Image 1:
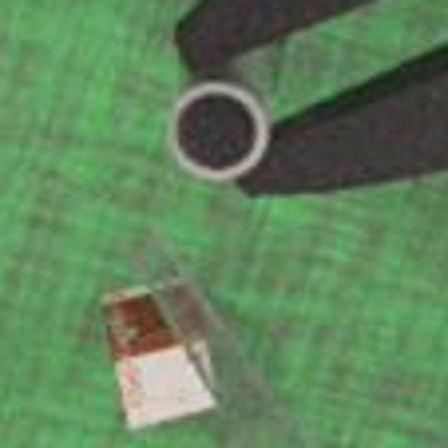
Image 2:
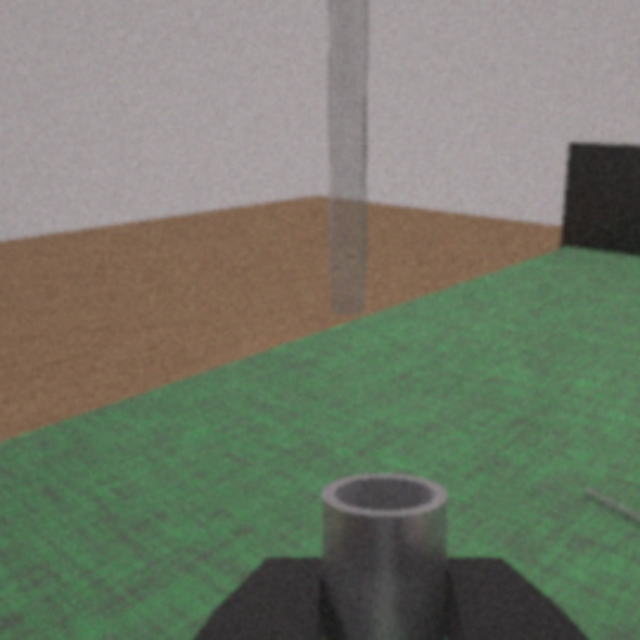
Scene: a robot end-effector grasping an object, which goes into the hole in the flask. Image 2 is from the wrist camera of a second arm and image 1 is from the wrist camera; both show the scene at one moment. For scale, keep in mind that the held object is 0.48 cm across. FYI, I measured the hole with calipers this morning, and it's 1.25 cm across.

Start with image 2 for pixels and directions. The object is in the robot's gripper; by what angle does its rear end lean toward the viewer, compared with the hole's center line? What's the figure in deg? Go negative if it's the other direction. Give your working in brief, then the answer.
If it were straight, the object would be seen about 86° from end-on
It's seen about 67° from end-on
Its rear end leans 86 - 67 = 19° toward the viewer, so its tip points away from the viewer
So: 19

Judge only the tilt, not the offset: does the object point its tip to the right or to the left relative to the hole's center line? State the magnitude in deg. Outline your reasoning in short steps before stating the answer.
Tip at (347, 308)
30 mm back along its center line: (348, 81)
If it were straight, that would be at (346, 87)
The difference has a component of 3.0 px to the right
At about 7.79 px/mm, that's 3.0 / 7.79 = 0.4 mm
Its rear end leans asin(0.4 / 30) = 1° that way, so its tip points to the left
So: left, 1°

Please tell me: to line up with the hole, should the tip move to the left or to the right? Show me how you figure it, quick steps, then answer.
Tip at (347, 308), hole at (384, 493)
Gap along the axis ≈ 22.2 mm
Pushed straight in, it lands at (348, 466)
Its miss has a component of 36.0 px to the left
Scale that way ≈ 7.55 px/mm
Offset = 36.0 / 7.55 = 4.8 mm
So: right

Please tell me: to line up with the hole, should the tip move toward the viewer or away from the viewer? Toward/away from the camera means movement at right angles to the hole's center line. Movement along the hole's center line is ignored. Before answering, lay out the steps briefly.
Image 2: tip at (347, 308), hole at (384, 493)
Image 1: tip at (143, 242), hole at (216, 131)
Let g be the gap along the axis, d the offset away from image 2's camera, and s the offset to the right in image 2
s ≈ -4.8 mm
In image 2 it looks 24.6 mm out along the axis: 0.95 g + 0.32 d + 0.01 s = 24.6
In image 1 it looks -6.6 mm across the axis (right is positive): -0.84 d - 0.55 s = -6.6
Solving: g = 22.2 mm, d = 11.0 mm
So: toward
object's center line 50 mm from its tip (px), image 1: (234, 385)
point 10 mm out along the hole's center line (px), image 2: (384, 413)
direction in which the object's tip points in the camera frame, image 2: [-0.01, 0.92, 0.39]
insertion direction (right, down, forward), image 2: [0.00, 1.00, 0.07]
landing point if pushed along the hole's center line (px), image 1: (161, 183)

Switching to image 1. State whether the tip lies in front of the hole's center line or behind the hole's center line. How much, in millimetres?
behind, 10.4 mm

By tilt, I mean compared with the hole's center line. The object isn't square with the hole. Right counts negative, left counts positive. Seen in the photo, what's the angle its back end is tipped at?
-15°

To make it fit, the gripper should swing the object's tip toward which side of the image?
Right
